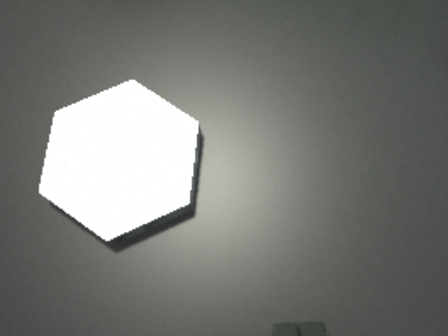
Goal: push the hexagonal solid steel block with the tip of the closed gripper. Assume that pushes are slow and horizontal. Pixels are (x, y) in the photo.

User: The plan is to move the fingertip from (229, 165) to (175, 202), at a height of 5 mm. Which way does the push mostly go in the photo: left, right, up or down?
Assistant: left

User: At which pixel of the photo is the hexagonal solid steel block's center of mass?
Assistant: (123, 160)

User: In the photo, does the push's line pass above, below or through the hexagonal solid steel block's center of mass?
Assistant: Below it

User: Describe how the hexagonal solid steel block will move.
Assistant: It slides, and turns clockwise by about 20° (seen from above).
